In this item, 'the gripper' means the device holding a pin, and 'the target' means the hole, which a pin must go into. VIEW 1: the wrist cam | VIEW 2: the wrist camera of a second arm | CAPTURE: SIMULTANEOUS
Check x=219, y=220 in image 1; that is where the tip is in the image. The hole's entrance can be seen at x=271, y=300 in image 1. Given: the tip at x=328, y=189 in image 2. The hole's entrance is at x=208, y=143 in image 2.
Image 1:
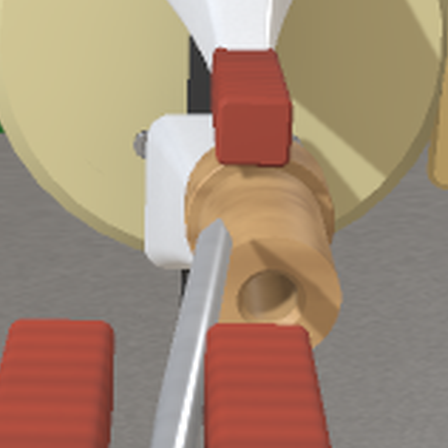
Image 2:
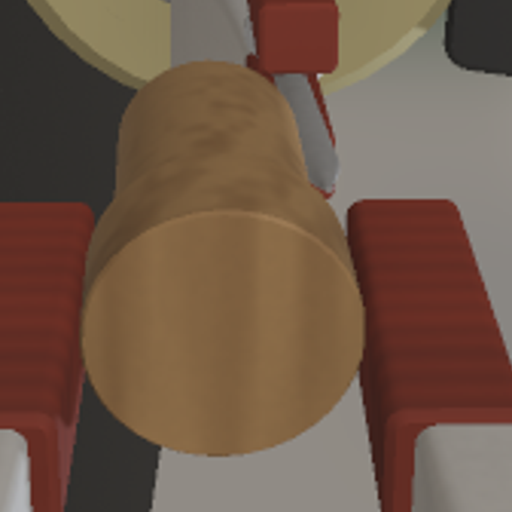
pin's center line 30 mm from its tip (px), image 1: x=180, y=403
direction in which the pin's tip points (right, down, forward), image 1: [0.09, -0.36, 0.93]
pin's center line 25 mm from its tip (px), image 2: x=294, y=91
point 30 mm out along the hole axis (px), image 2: x=197, y=0
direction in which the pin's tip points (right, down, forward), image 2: [0.06, 0.21, -0.98]
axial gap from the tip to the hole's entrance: 2.4 mm
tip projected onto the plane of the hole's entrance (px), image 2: x=332, y=205
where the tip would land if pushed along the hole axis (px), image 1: x=218, y=209
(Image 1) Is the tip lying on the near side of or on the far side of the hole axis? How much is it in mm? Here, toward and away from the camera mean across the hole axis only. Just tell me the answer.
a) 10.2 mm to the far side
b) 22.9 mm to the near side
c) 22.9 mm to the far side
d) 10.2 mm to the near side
d
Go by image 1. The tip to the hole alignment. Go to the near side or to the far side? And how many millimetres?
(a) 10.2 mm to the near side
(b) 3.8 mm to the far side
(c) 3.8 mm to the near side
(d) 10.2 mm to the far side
d
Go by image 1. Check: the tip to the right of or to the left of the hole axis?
left
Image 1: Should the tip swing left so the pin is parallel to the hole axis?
yes
